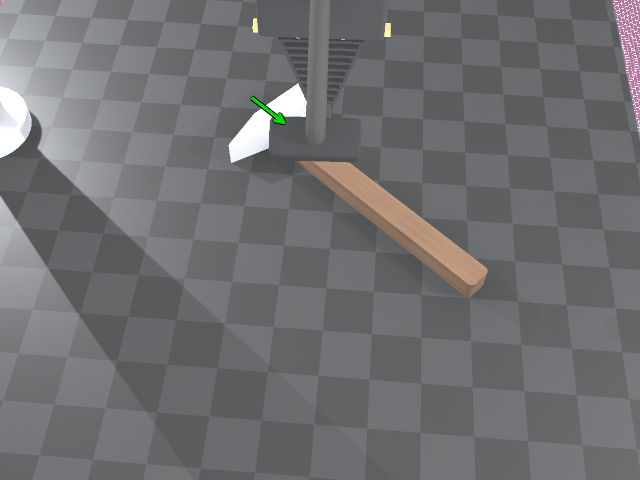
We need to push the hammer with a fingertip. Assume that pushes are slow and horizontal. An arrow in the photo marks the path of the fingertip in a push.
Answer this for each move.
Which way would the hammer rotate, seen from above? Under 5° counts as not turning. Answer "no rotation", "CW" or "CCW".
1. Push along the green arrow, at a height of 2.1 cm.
no rotation
